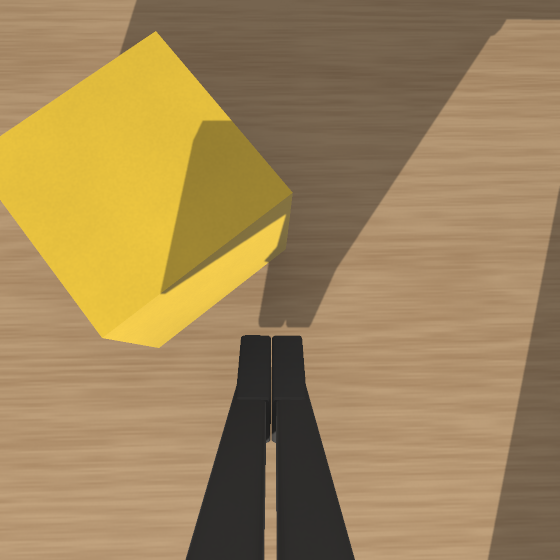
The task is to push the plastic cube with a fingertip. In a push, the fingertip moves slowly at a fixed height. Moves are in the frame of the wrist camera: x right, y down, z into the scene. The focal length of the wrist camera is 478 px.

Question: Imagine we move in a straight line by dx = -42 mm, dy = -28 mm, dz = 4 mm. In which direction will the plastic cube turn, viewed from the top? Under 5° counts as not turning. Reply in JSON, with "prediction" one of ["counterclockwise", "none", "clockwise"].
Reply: {"prediction": "clockwise"}

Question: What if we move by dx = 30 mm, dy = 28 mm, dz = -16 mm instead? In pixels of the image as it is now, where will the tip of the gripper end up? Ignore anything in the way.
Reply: (383, 471)

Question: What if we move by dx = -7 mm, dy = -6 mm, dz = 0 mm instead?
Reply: (249, 336)
